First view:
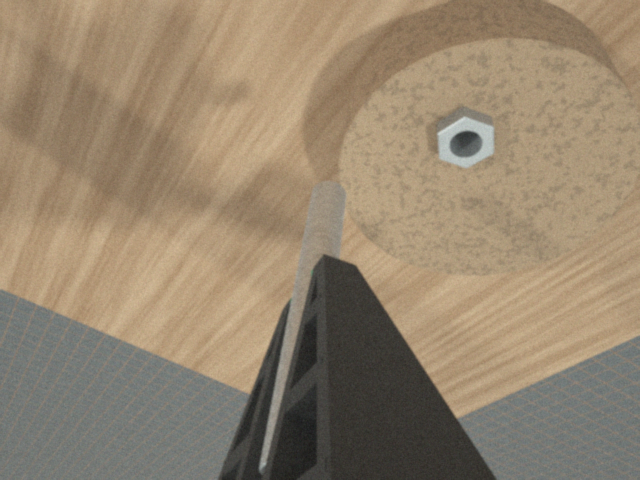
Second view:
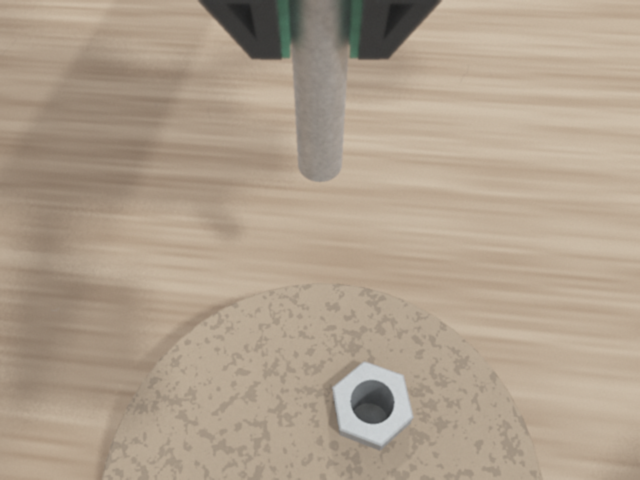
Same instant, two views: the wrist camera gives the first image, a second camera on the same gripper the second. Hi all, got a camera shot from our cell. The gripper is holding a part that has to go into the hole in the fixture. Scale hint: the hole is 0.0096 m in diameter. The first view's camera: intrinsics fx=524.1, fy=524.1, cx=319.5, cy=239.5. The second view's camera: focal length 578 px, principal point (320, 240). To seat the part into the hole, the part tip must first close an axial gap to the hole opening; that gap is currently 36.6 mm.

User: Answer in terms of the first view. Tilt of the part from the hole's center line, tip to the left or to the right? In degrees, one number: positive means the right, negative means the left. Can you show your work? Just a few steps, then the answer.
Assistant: Tip at (329, 194)
10 mm back along its center line: (325, 221)
If it were straight, that would be at (324, 222)
The difference has a component of 0.9 px to the right
At about 4.32 px/mm, that's 0.9 / 4.32 = 0.2 mm
Its tail end leans asin(0.2 / 10) = 1° that way, so its tip points to the left
Answer: -1

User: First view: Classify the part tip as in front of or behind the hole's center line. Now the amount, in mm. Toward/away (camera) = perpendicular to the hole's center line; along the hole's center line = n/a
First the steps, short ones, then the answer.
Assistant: The first view: tip at (329, 194), hole at (465, 144)
The second view: tip at (319, 164), hole at (372, 401)
Let g be the gap along the axis, d the offset away from the first view's camera, and s the offset to the right in the first view
s ≈ -35.8 mm
In the first view it looks 6.4 mm out along the axis: 0.57 g + 0.81 d + 0.16 s = 6.4
In the second view it looks 41.0 mm out along the axis: 0.24 g - 0.68 d - 0.7 s = 41.0
Solving: g = 36.4 mm, d = -10.6 mm
Answer: 10.6 mm in front

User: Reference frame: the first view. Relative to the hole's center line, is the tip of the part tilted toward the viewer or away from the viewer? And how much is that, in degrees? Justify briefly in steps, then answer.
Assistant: If it were straight, the part would be seen about 40° from end-on
It's seen about 38° from end-on
Its tail end leans 40 - 38 = 2° toward the viewer, so its tip points away from the viewer
Answer: 2° away
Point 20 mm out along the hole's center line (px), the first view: (471, 187)
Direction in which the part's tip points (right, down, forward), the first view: [0.11, -0.68, 0.73]
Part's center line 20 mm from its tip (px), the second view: (319, 88)
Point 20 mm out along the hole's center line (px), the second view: (376, 375)
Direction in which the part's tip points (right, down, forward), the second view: [0.00, 0.49, 0.87]
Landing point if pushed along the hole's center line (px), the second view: (325, 253)
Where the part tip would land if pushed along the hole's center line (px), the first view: (342, 114)
